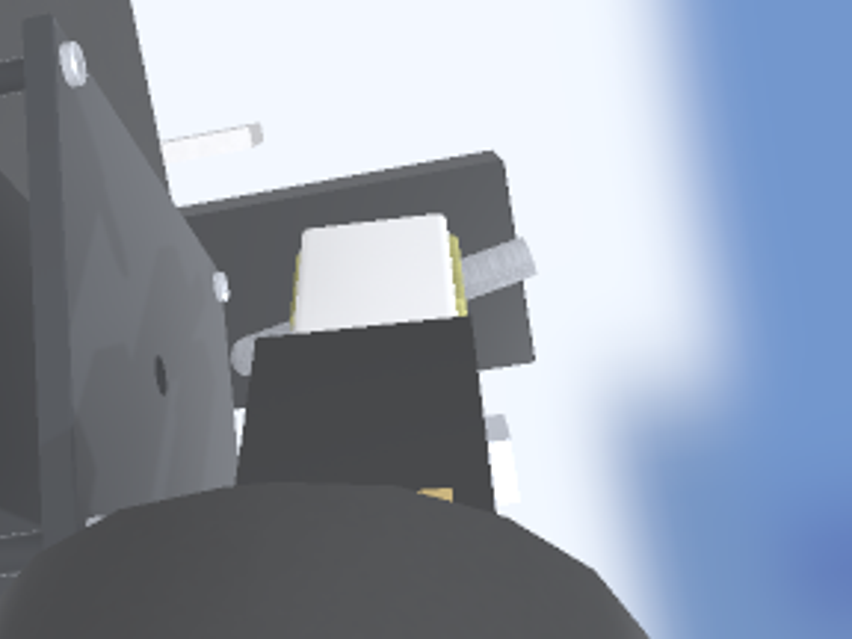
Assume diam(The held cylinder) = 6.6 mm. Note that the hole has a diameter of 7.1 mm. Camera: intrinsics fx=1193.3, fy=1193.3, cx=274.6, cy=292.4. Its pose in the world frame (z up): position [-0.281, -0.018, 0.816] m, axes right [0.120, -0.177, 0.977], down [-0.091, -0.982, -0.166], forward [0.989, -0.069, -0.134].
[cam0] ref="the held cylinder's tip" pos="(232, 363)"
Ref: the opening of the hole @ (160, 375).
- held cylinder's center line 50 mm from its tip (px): (520, 259)
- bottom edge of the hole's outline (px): (164, 396)
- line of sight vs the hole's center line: 76°
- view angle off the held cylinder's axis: 82°
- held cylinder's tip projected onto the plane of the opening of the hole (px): (160, 374)
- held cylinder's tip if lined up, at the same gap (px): (232, 363)
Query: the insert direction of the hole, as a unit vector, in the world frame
[0.00, 0.00, -1.00]
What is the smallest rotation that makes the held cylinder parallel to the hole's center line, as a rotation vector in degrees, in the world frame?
[10, -3, 0]
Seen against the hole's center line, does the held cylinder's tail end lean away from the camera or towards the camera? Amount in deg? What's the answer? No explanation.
away, 2°
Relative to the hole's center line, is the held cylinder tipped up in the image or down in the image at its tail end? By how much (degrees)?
up, 10°
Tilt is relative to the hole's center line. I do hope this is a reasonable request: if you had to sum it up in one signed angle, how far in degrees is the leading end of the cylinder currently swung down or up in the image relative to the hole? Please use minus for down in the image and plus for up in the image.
-10°
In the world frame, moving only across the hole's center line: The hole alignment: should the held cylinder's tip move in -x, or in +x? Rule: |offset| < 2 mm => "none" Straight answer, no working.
none
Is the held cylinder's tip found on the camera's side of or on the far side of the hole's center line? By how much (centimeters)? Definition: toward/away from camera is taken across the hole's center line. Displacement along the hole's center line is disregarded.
far side, 0.01 cm
